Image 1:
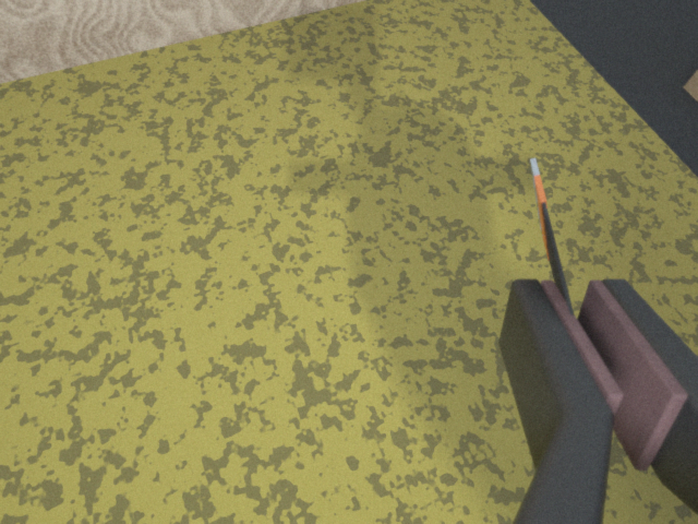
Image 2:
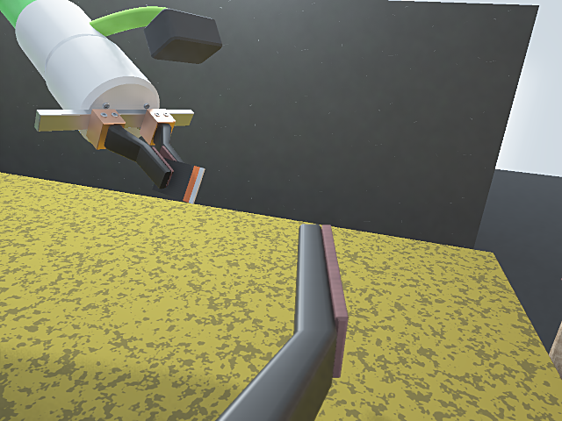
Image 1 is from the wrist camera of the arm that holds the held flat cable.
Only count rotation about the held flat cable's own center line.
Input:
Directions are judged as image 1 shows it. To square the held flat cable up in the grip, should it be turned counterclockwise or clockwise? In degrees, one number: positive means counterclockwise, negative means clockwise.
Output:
-23
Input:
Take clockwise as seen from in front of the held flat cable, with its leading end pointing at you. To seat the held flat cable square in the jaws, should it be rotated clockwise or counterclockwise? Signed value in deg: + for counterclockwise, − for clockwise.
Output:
+23
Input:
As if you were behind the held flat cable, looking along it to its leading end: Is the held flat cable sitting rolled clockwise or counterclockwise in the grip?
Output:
Counterclockwise
